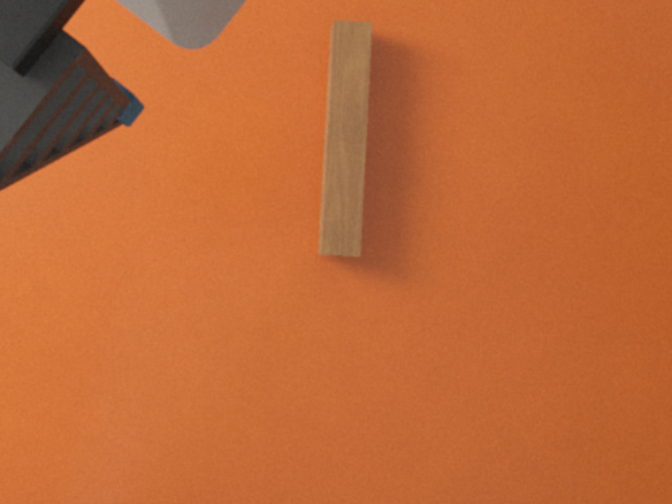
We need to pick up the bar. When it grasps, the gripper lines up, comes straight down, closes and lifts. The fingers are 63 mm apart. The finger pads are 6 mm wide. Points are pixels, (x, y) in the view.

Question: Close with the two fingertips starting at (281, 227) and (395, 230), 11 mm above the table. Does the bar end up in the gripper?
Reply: Yes
